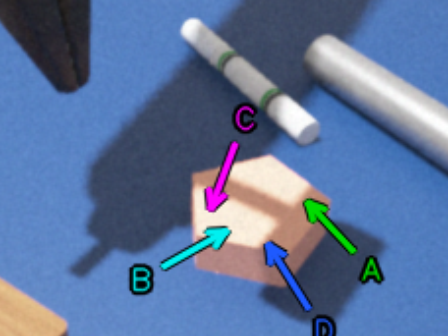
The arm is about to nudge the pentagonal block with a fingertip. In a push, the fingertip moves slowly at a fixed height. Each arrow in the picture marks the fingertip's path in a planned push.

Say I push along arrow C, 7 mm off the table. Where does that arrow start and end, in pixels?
From (234, 144) to (211, 207)

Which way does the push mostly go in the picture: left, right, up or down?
down

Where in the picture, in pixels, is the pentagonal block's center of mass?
(254, 219)

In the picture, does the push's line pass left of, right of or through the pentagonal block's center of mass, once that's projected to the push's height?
Left of it

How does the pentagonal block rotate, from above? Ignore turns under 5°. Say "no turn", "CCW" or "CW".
CCW
